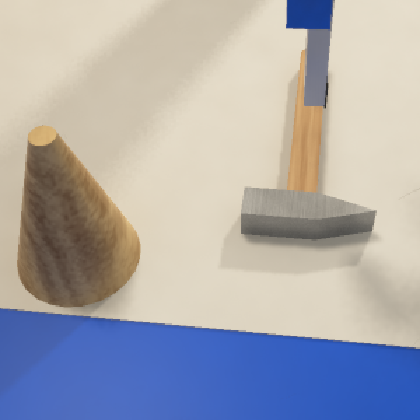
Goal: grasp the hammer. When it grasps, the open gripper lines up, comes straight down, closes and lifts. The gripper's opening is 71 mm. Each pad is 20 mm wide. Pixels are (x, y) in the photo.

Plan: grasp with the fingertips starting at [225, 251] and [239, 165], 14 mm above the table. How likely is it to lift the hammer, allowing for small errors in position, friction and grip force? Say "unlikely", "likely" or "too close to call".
too close to call
